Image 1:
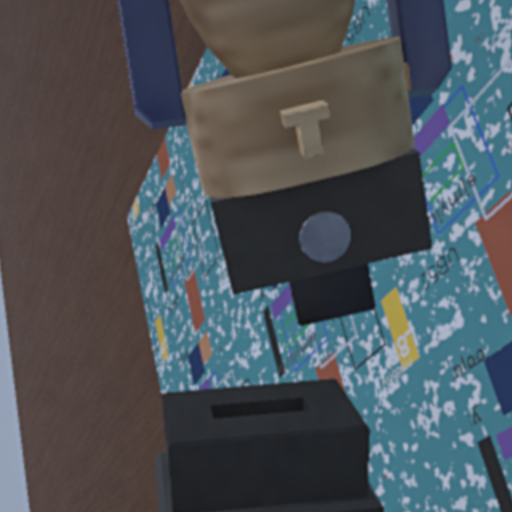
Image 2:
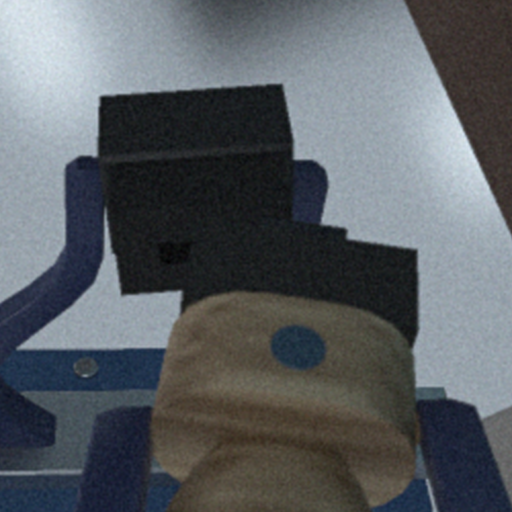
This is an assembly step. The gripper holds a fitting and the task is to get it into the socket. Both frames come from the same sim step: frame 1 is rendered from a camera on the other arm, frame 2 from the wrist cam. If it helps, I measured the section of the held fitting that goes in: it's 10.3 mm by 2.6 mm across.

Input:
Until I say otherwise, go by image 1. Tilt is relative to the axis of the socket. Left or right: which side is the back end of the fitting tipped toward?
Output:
Left
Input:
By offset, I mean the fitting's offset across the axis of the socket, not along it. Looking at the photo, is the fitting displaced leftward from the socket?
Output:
No
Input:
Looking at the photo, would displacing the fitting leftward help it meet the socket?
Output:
Yes
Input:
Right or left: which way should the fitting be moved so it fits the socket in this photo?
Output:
left
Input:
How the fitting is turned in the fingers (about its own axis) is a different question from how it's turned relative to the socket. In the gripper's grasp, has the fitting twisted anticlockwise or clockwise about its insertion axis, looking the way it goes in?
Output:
Clockwise
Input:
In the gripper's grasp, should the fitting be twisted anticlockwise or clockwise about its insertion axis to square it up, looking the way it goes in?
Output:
Anticlockwise
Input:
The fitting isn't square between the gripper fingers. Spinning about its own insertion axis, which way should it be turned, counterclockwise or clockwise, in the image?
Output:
counterclockwise
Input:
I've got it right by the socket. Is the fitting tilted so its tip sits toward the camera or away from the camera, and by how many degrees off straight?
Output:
Tip away from the camera, 3°
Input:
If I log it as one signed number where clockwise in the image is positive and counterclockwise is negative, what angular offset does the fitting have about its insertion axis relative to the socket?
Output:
7°
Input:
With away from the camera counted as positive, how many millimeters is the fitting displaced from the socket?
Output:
12.4 mm
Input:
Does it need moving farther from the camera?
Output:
No.
